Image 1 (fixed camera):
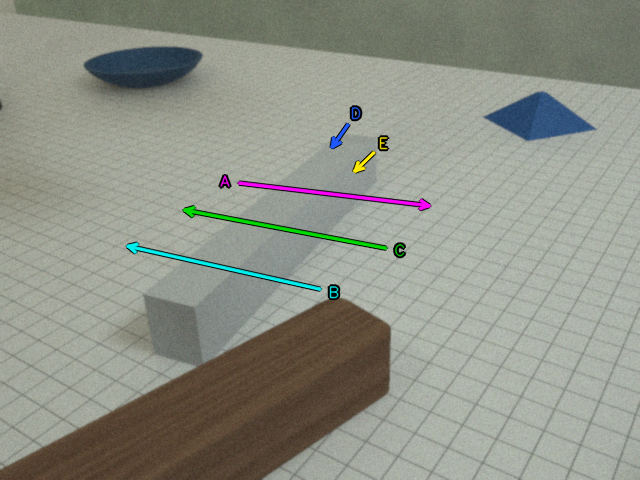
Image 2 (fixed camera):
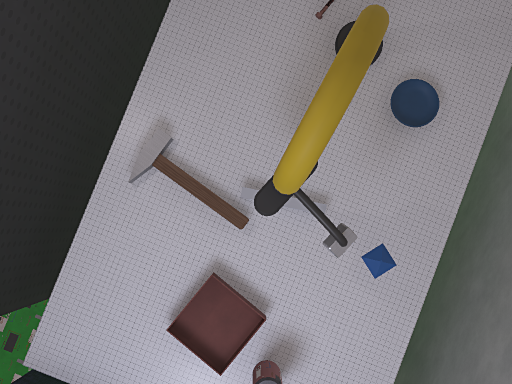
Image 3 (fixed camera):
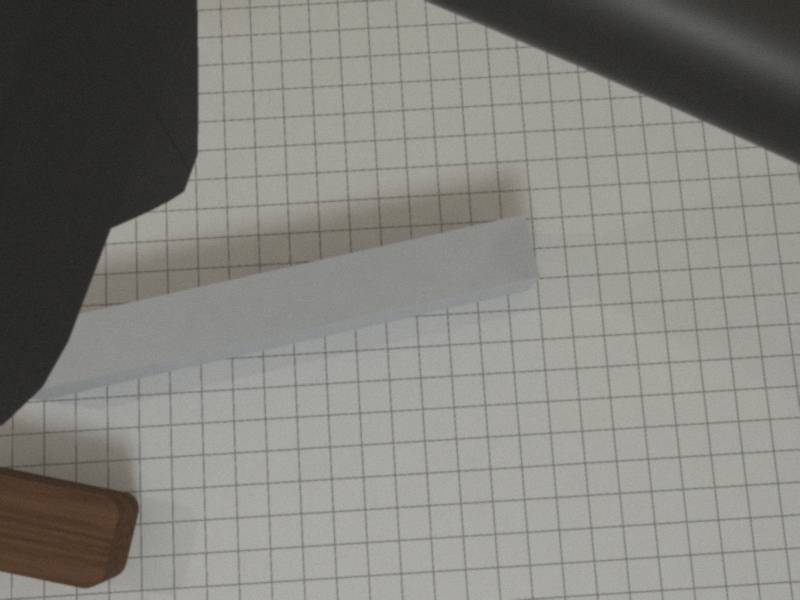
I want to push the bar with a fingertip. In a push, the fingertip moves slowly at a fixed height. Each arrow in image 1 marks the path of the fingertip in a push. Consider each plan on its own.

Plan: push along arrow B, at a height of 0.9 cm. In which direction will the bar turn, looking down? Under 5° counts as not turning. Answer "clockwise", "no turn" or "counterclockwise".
clockwise

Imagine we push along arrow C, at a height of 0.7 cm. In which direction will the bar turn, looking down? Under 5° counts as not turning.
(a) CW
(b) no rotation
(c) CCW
c
